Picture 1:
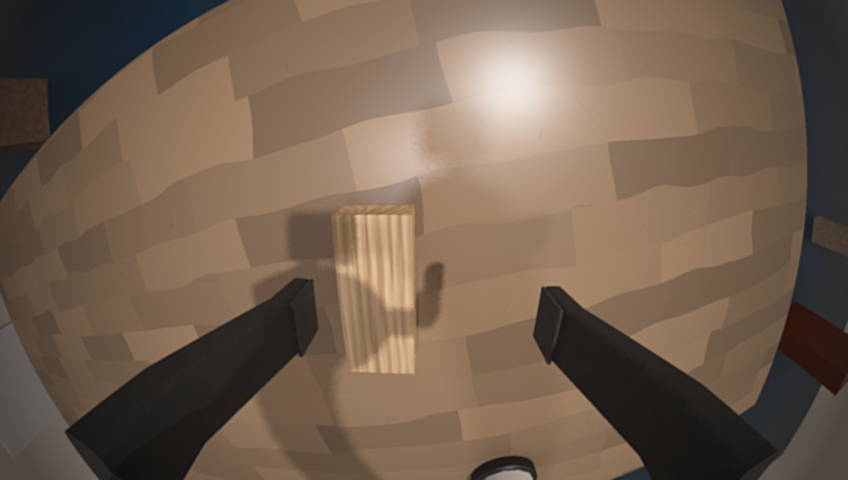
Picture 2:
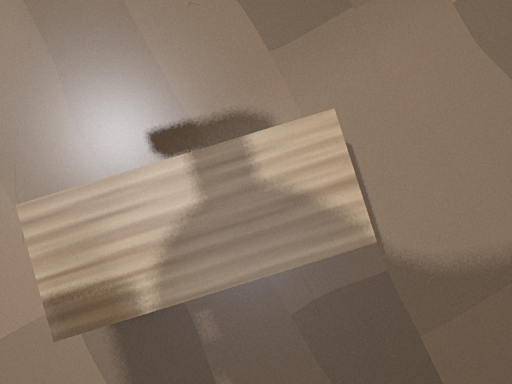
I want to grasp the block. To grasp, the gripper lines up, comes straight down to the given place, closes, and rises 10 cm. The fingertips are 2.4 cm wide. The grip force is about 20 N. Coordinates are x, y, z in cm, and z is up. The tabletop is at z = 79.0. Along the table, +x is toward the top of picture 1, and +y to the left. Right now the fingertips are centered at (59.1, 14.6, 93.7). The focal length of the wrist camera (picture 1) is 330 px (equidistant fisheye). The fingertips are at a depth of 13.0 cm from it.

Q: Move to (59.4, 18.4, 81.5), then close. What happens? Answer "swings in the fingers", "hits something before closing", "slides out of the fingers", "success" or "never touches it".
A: success
